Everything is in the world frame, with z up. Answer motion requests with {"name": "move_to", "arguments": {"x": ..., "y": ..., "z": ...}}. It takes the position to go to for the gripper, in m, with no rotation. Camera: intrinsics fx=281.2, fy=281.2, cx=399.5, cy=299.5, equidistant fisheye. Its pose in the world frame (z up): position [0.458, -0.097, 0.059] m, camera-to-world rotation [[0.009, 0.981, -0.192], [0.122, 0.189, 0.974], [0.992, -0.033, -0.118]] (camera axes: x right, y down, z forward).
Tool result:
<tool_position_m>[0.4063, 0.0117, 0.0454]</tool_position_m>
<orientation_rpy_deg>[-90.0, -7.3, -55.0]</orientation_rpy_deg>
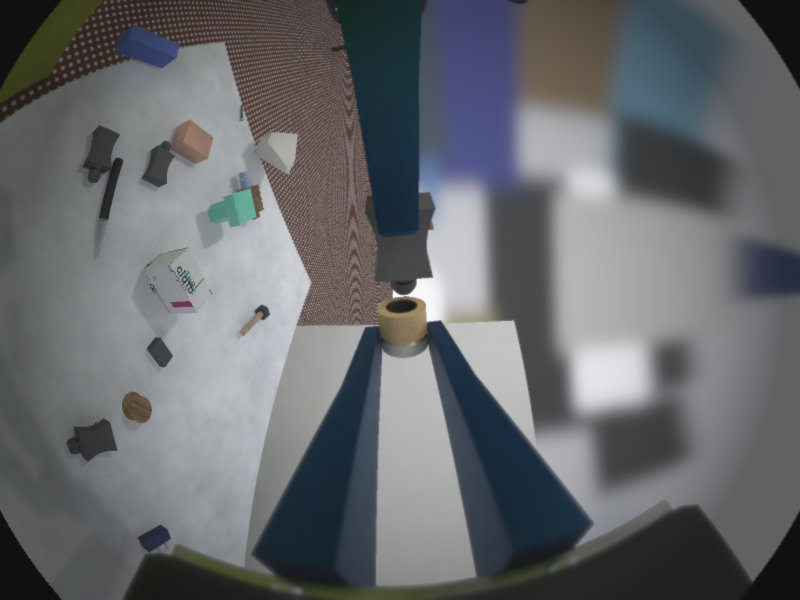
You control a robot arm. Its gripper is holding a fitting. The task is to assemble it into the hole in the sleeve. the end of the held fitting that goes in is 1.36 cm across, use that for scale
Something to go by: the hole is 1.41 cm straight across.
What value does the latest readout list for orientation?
[-90.0, -7.3, -55.0]

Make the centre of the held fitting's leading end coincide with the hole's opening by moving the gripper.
{"name": "move_to", "arguments": {"x": 0.4165, "y": 0.0049, "z": 0.0448}}

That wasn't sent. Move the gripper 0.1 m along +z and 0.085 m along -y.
{"name": "move_to", "arguments": {"x": 0.4063, "y": -0.0733, "z": 0.1454}}
